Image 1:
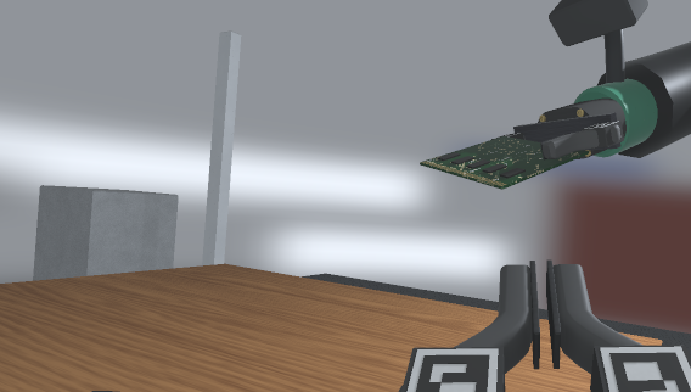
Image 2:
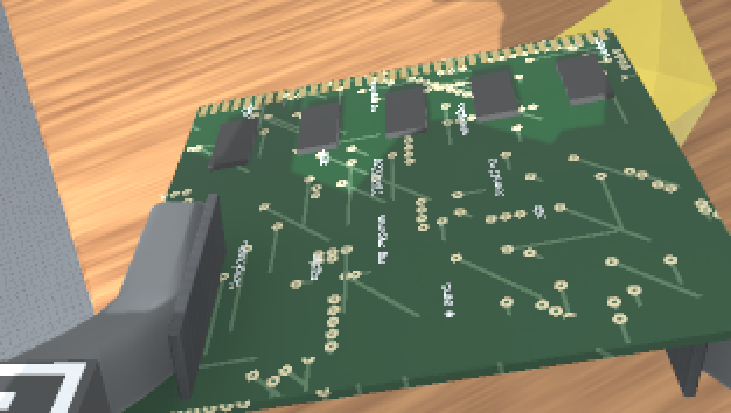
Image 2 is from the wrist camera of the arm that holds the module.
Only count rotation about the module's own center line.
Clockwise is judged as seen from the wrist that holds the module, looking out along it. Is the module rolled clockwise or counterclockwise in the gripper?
counterclockwise

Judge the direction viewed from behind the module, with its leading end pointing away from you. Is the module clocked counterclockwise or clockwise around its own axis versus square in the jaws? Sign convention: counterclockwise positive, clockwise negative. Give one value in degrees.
11.2

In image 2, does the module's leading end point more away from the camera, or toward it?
away

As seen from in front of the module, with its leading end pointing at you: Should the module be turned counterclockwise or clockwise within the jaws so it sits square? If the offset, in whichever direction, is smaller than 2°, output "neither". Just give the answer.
counterclockwise

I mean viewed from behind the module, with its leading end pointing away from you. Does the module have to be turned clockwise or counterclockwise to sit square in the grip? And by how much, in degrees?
11.2° clockwise
